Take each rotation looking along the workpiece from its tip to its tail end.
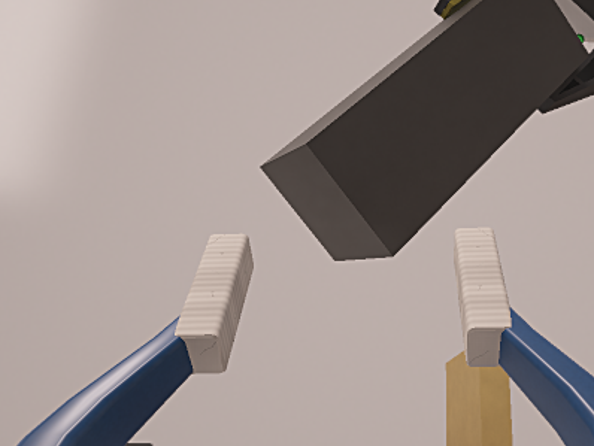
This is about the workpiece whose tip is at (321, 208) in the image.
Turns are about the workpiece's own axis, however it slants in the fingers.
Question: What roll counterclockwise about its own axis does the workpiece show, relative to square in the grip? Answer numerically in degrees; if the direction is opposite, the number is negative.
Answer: -18.3

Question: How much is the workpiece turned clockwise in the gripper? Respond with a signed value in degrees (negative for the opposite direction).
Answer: 18.3
